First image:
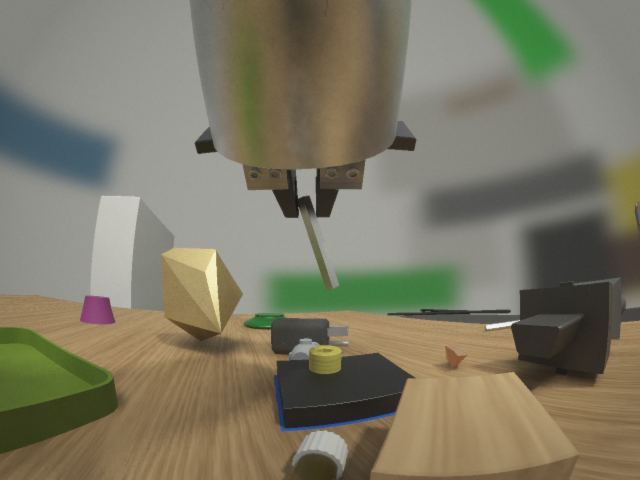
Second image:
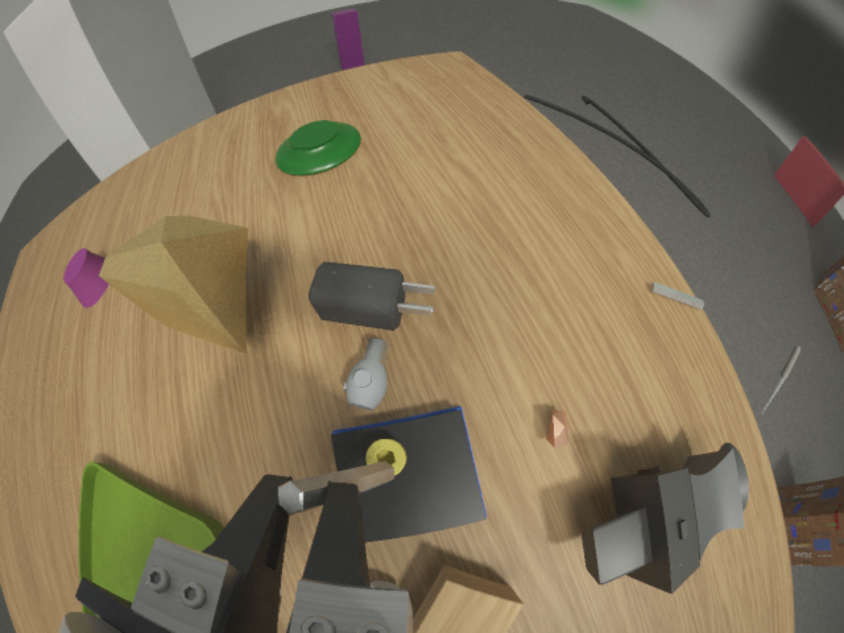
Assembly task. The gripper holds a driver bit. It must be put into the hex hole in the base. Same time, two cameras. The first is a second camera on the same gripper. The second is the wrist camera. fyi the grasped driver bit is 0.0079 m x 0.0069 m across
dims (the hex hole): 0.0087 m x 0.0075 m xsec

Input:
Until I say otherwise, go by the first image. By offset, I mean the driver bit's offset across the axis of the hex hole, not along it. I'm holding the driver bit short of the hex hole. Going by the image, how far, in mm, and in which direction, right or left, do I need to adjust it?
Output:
4 mm, left
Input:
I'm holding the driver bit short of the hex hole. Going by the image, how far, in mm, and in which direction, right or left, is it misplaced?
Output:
4 mm, right
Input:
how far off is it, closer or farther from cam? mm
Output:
closer, 3 mm
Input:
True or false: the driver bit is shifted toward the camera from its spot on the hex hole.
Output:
True
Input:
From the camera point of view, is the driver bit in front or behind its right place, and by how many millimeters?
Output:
In front, 3 mm
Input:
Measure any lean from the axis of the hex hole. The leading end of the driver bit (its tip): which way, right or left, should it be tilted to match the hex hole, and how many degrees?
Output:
Left, 18°
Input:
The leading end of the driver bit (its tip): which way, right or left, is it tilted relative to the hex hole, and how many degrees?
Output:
Right, 18°
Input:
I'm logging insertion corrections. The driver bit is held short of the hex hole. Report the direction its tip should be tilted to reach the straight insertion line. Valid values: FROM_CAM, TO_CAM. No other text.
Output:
TO_CAM
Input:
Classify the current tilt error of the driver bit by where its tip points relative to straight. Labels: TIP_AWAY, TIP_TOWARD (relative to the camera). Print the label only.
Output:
TIP_AWAY
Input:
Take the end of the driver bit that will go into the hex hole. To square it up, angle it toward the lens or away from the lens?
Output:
Toward the lens
